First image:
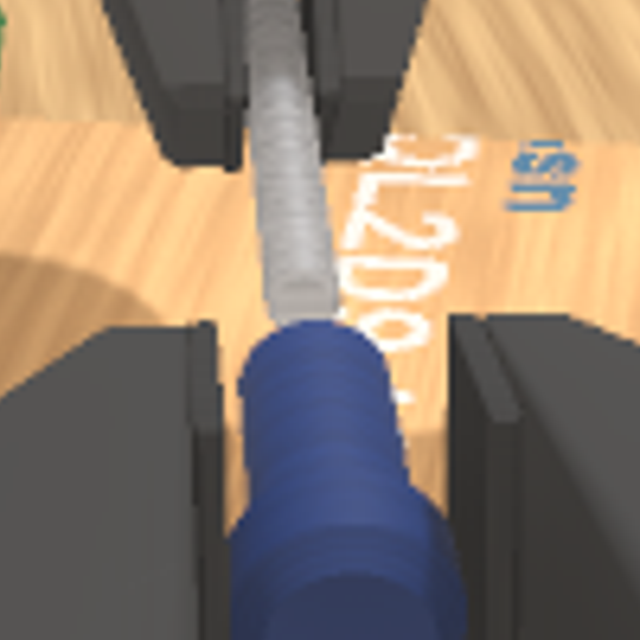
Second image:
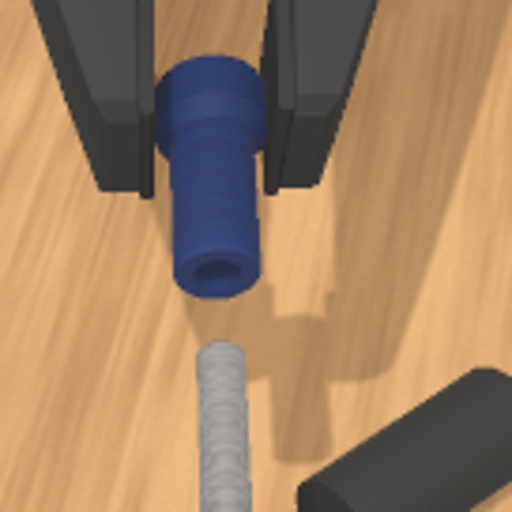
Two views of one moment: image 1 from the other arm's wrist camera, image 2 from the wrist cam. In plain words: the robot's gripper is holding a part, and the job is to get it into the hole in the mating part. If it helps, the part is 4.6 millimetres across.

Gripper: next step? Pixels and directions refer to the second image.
It's lined up and straight, so push it straight in.
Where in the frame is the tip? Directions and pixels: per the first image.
[303, 306]
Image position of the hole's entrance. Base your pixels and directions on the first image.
[313, 382]
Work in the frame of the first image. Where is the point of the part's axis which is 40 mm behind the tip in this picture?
[269, 26]
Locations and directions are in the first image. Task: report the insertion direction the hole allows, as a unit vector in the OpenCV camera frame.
[-0.02, 0.52, -0.85]
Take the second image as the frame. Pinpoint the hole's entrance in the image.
[217, 275]
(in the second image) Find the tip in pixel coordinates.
[220, 351]
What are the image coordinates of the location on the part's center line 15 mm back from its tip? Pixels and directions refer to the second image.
[225, 492]
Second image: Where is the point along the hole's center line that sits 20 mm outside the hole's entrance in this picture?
[225, 458]
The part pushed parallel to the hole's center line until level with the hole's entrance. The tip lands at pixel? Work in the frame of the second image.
[217, 275]
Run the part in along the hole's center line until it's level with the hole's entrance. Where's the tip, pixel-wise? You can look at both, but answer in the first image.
[314, 381]
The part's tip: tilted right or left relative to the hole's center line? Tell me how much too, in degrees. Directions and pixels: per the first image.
Left, 1°
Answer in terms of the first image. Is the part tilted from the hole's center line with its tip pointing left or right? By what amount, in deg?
Left, 1°
